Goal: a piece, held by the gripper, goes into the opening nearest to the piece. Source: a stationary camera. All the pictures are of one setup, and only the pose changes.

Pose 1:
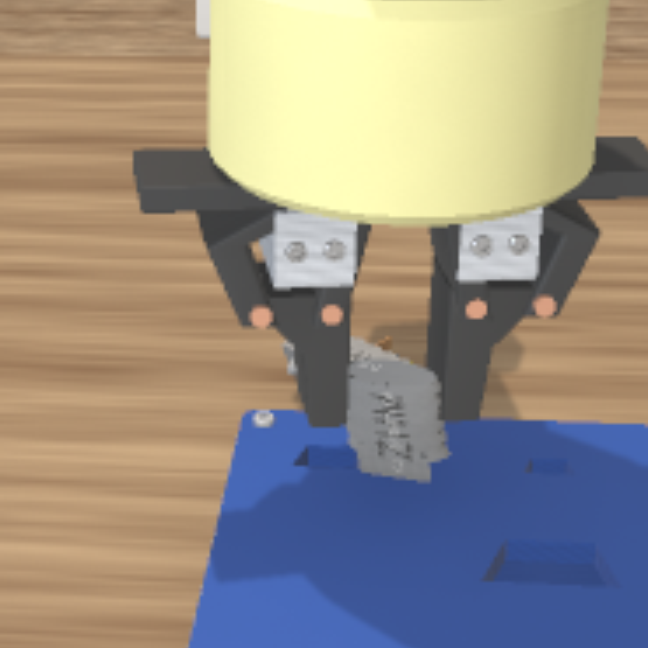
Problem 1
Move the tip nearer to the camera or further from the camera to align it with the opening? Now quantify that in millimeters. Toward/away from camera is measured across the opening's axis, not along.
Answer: 5 mm further
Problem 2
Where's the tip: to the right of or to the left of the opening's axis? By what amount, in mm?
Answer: 16 mm right
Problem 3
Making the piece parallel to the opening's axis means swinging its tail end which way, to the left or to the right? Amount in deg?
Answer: 6° right
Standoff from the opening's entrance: 2 mm

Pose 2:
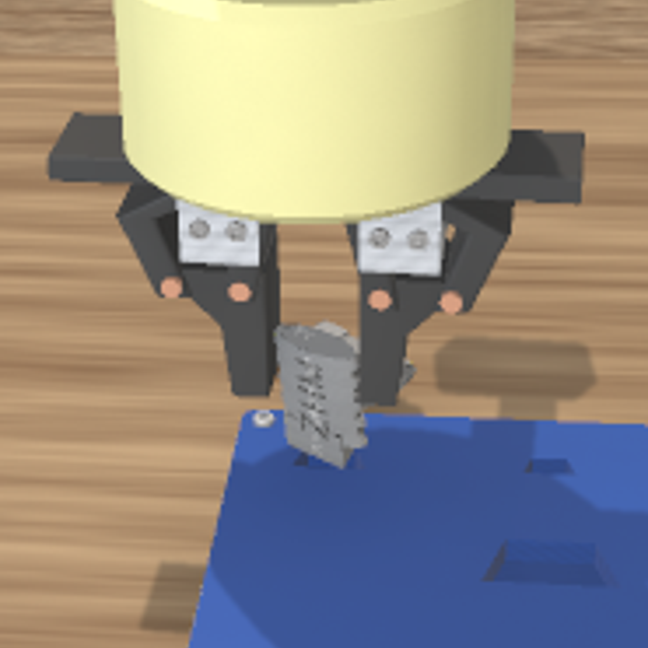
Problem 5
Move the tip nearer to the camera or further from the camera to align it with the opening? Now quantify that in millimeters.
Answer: 5 mm further
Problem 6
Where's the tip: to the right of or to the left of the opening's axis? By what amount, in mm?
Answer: 1 mm left
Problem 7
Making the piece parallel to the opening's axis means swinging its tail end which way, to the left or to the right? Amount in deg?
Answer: 4° right
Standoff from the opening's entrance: 6 mm

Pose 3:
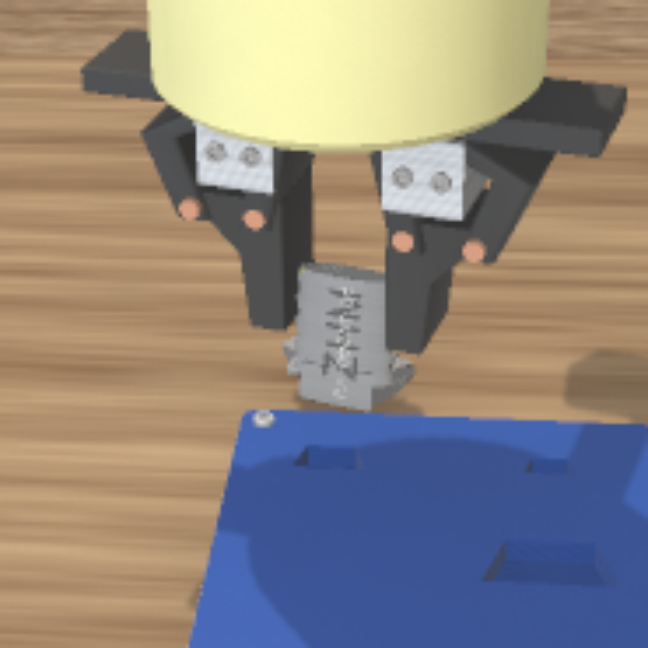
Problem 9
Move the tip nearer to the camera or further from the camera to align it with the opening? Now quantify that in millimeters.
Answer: 8 mm further
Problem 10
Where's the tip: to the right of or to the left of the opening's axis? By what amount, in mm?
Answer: 3 mm right
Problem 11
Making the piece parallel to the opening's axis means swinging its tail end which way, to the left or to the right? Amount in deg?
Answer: 4° left
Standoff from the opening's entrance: 21 mm

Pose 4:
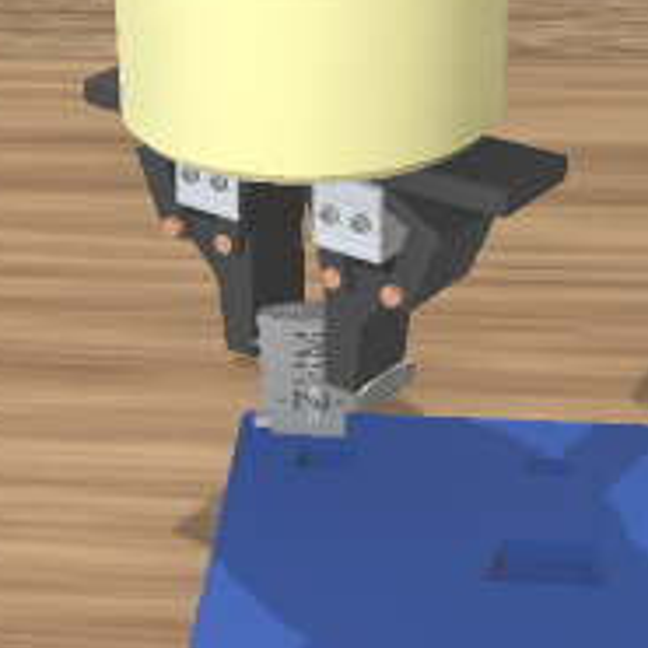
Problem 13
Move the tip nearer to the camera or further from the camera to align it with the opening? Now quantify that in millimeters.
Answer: 0 mm
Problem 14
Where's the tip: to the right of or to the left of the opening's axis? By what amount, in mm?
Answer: 4 mm left
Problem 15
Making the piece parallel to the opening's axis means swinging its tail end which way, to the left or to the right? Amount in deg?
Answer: 0°
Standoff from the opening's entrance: 9 mm
